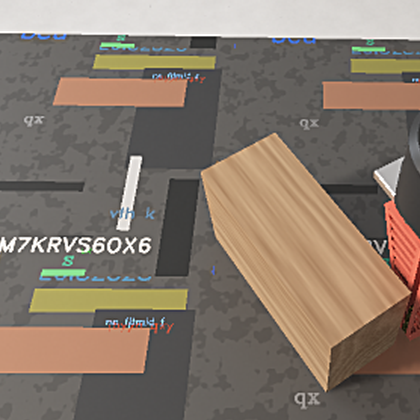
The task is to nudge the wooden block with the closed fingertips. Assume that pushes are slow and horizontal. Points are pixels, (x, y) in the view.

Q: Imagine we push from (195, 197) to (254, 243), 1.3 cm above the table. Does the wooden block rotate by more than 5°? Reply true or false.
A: false

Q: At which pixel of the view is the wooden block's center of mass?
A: (300, 261)
